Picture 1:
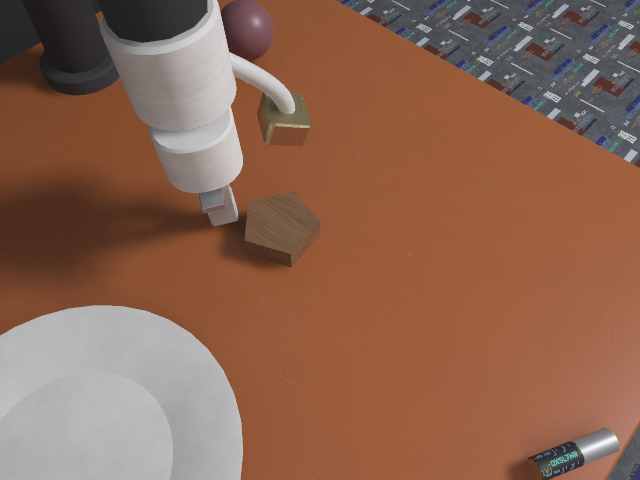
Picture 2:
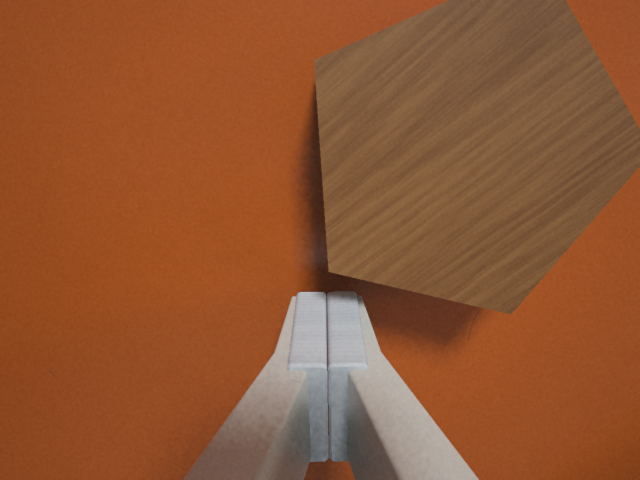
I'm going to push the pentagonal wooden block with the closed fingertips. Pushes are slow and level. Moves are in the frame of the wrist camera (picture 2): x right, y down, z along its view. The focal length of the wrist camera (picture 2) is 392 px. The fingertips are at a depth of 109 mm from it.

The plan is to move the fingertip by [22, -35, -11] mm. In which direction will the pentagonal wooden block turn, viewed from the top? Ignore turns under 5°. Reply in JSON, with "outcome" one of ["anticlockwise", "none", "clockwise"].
{"outcome": "none"}

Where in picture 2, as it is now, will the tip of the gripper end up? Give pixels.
[414, 204]

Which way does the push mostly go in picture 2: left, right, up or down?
up

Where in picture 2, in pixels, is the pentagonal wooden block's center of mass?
[450, 158]

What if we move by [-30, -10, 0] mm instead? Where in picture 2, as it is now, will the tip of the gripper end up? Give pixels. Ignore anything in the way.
[219, 297]
